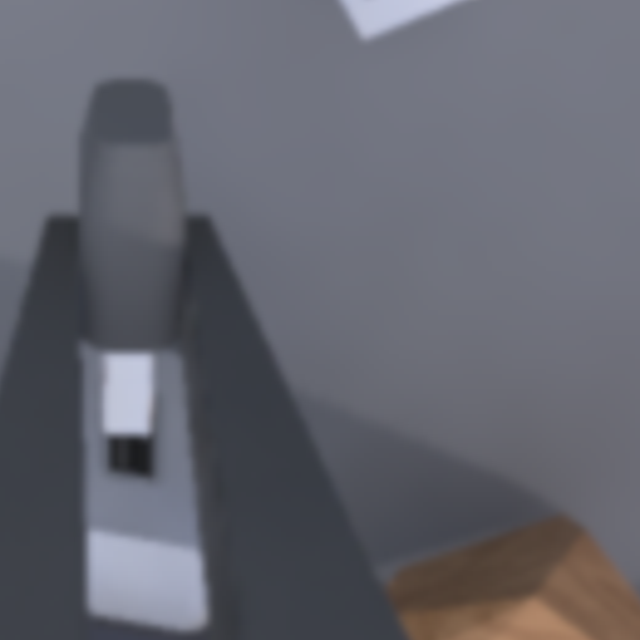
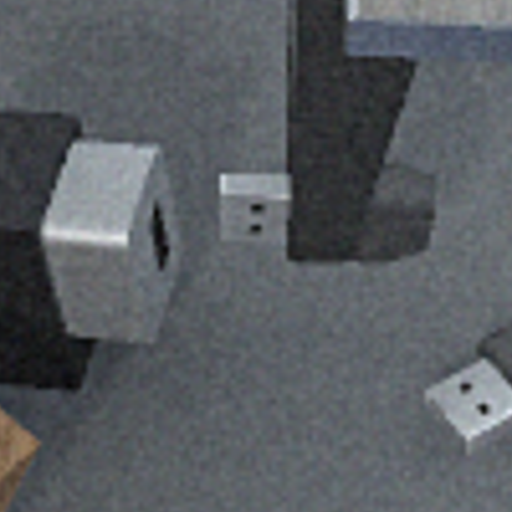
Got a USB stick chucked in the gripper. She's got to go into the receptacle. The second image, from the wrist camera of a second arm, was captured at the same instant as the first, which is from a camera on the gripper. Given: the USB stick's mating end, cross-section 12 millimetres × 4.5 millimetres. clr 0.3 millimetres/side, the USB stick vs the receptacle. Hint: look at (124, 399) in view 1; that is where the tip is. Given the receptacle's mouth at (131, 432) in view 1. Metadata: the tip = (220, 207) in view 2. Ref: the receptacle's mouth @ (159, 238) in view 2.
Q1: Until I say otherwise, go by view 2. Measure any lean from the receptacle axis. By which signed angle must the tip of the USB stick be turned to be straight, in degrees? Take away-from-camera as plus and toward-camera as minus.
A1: +16°

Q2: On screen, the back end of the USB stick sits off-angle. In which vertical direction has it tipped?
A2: Up

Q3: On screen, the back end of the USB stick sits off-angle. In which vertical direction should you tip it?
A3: Down

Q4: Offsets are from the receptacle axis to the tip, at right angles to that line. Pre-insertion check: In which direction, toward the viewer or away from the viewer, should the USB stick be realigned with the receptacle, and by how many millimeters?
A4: Away from the viewer, 2 mm

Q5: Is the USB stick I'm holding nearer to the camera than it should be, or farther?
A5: It's nearer than it should be.
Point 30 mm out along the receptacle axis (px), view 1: (208, 235)
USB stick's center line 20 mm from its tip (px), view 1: (129, 236)
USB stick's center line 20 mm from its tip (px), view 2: (344, 211)
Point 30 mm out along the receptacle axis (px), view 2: (341, 255)
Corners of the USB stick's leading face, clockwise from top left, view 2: (222, 172), (222, 194), (218, 242), (218, 220)
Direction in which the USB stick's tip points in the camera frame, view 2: [-0.97, -0.01, -0.25]
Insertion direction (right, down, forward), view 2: [-0.99, -0.11, 0.02]
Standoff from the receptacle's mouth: 10 mm
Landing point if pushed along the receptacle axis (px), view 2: (160, 202)
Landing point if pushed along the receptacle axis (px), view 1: (101, 460)
